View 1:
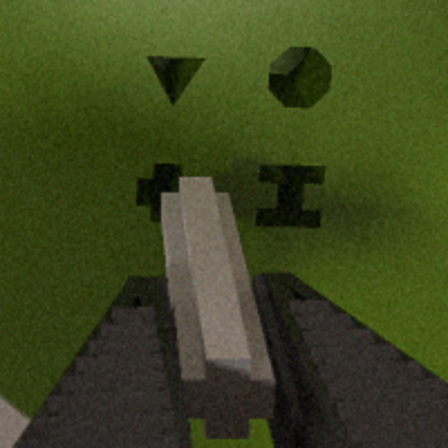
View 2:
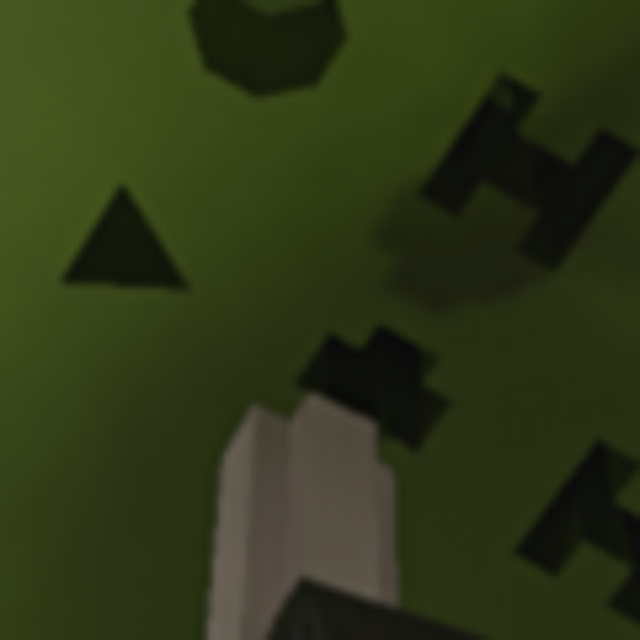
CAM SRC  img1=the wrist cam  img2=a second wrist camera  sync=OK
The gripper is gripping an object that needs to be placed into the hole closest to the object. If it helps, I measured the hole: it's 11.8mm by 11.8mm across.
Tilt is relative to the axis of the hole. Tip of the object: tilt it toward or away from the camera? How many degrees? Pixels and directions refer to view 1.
Away, 2°
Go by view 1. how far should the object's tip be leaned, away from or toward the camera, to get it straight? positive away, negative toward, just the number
+2°
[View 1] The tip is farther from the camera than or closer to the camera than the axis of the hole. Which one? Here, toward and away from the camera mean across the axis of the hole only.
closer
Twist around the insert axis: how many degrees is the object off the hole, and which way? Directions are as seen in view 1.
4°, counterclockwise
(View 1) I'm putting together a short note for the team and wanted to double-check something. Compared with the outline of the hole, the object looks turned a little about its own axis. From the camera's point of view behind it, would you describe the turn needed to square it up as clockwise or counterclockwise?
Clockwise
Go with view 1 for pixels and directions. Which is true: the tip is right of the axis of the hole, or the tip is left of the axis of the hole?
right
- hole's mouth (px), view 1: (167, 193)
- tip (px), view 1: (194, 207)
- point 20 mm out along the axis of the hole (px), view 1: (182, 251)
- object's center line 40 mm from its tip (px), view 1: (224, 381)
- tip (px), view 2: (307, 463)
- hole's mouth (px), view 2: (373, 393)
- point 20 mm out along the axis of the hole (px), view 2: (373, 546)
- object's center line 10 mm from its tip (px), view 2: (305, 558)
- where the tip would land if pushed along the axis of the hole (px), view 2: (314, 334)
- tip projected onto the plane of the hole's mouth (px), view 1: (180, 159)
